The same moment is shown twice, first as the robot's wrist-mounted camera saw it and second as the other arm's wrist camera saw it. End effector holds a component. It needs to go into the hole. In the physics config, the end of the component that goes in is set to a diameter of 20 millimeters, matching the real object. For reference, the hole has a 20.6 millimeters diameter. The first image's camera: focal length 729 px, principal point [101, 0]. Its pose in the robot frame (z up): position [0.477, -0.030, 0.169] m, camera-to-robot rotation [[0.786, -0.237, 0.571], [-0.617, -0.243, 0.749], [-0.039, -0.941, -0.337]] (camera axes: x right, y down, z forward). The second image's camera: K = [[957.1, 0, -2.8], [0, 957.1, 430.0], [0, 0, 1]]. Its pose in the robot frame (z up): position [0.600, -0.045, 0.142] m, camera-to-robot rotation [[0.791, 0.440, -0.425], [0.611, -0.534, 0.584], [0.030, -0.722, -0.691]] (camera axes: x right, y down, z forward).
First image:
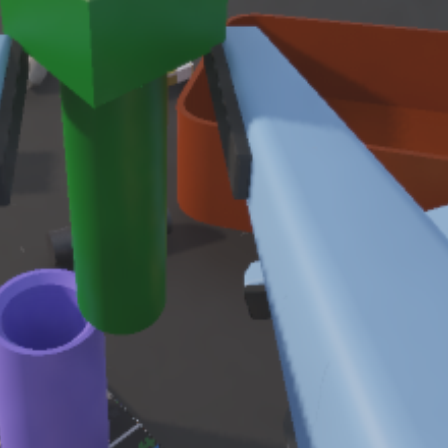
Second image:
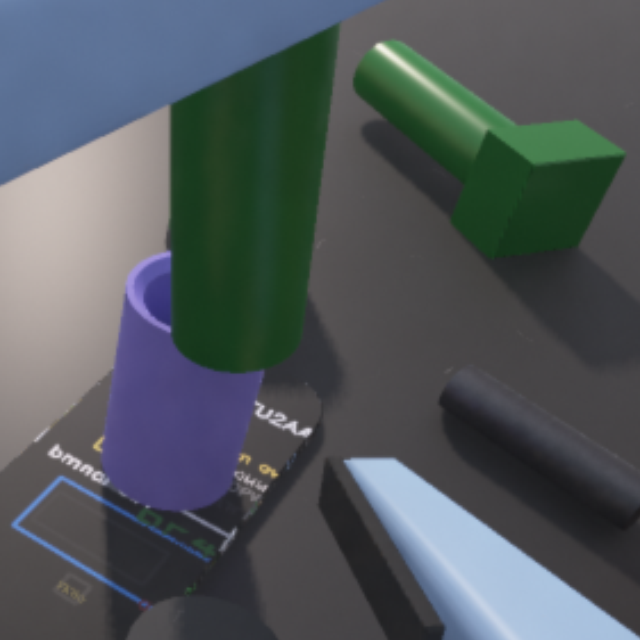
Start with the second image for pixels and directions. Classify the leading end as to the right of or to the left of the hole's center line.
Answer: right
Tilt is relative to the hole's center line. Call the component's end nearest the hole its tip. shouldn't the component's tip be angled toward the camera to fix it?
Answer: yes
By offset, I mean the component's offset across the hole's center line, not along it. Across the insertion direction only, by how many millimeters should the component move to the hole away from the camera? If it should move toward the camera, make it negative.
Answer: +17 mm
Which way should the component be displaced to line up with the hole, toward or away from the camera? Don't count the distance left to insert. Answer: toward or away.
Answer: away
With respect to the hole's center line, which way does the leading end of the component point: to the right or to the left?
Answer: right
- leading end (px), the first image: [121, 295]
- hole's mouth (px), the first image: [44, 308]
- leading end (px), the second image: [235, 329]
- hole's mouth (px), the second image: [203, 293]
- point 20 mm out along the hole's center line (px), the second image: [226, 191]
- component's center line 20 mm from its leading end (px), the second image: [241, 221]
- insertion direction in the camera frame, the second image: [-0.03, 0.72, 0.69]
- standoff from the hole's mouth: 6 mm
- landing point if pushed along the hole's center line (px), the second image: [227, 360]
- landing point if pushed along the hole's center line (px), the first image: [122, 317]
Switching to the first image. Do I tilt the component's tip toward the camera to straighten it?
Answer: Yes.
